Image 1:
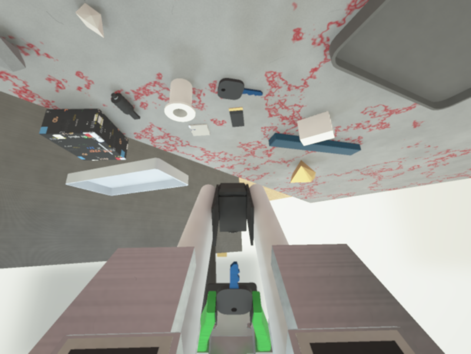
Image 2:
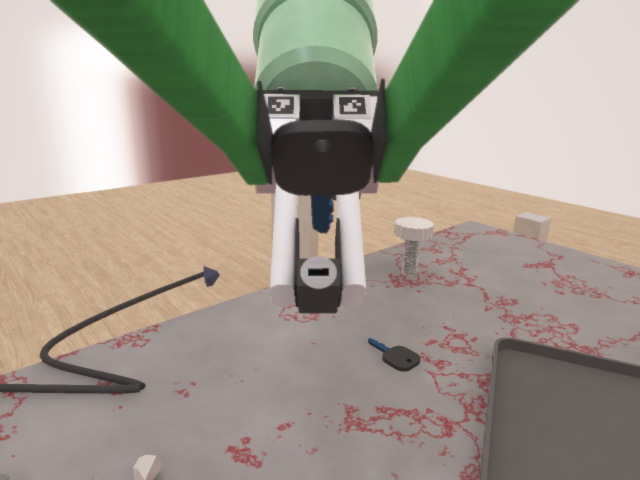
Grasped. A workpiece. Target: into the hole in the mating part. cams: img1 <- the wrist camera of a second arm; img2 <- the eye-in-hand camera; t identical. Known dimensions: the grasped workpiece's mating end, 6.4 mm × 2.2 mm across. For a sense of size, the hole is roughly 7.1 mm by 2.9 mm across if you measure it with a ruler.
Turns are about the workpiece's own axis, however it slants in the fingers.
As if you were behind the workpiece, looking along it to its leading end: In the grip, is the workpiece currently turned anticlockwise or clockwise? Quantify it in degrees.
0°
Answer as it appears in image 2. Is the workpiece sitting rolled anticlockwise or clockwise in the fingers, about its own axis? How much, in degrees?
0°
